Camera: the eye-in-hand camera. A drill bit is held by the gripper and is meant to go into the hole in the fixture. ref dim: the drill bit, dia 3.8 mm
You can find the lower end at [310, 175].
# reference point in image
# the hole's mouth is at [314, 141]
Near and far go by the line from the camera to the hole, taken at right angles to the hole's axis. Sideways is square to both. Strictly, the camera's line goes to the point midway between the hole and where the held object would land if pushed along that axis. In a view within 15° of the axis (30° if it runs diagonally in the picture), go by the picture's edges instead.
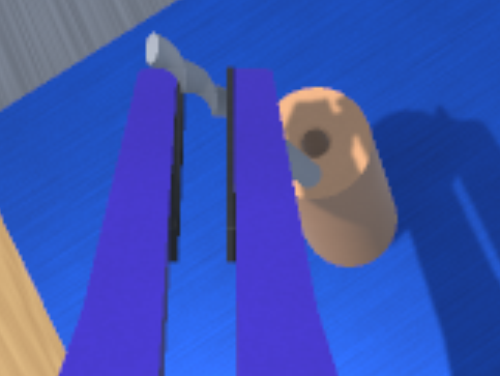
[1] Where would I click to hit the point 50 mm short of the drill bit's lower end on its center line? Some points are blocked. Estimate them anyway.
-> [171, 64]
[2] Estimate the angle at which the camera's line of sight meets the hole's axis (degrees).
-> 19 degrees
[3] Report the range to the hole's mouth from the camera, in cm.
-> 22.0 cm
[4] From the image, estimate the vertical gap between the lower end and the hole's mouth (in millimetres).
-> 10 mm
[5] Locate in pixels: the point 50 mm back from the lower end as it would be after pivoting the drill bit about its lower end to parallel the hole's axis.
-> [252, 59]
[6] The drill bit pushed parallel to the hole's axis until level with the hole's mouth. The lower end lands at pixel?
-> [319, 193]
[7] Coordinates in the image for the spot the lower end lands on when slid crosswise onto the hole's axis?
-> [306, 122]
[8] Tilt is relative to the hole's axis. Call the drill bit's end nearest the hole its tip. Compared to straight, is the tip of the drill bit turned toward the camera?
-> Yes
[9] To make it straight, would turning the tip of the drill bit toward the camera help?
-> No
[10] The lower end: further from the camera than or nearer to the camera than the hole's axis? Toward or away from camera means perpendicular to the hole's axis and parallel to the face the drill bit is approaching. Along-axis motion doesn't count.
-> Nearer
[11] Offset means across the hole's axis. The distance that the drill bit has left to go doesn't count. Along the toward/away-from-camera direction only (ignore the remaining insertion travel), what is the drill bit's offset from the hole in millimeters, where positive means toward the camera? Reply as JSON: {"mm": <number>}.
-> {"mm": 8}
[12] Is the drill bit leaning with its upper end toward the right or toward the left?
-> Its upper end is leaning toward the left.
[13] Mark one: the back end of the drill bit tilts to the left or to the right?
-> left
